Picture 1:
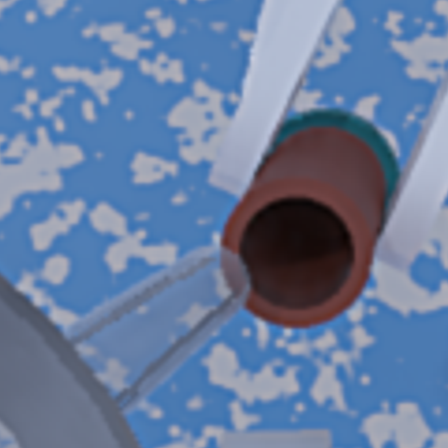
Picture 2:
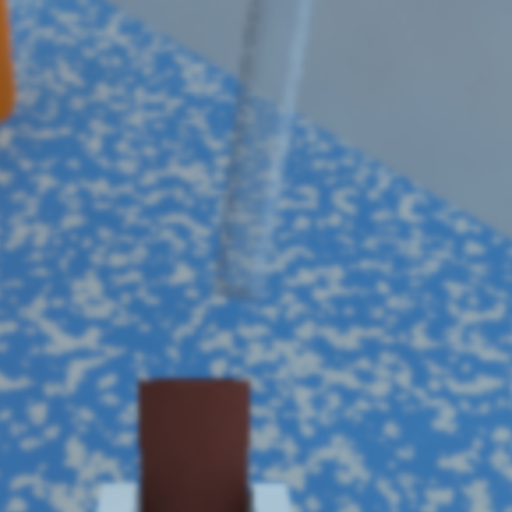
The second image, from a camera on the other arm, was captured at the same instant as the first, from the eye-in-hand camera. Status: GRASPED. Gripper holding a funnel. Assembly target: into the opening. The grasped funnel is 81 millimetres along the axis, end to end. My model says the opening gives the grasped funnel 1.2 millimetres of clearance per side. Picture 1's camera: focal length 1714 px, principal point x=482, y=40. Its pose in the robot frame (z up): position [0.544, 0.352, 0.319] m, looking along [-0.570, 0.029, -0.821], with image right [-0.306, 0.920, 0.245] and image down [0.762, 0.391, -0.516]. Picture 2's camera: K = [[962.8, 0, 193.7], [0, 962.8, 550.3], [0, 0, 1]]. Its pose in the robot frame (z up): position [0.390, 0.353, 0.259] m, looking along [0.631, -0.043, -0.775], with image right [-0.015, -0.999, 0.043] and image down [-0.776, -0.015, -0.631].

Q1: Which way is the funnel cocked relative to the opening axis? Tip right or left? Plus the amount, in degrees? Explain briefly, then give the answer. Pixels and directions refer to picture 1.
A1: Tip at x=212, y=282
30 mm back along its center line: x=75, y=386
If it were straight, that would be at x=149, y=388
The difference has a component of 75.0 px left
At about 15.81 px/mm, that's 75.0 / 15.81 = 4.7 mm
Its rear end leans asin(4.7 / 30) = 9° that way, so its tip points right
=> right, 9°
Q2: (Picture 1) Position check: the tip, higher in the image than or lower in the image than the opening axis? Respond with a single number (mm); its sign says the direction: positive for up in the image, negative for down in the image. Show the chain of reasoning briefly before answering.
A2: Tip at x=212, y=282, opening at x=296, y=253
Gap along the axis ≈ 9.7 mm
Pushed straight in, it lands at x=228, y=257
Its miss has a component of 4.4 px down in the image
Scale that way ≈ 11.4 px/mm
Offset = 4.4 / 11.4 = 0.4 mm
=> -0.4
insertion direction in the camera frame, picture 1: [-0.02, -0.08, 1.00]
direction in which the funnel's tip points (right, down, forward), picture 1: [0.14, -0.08, 0.99]
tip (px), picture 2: x=237, y=296
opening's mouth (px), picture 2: x=194, y=380
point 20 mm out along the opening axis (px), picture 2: x=194, y=201
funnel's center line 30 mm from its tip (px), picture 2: x=277, y=30
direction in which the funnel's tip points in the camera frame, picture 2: [-0.14, 0.98, 0.14]
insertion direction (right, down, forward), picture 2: [0.00, 0.98, 0.21]
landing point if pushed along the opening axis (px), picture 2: x=237, y=379
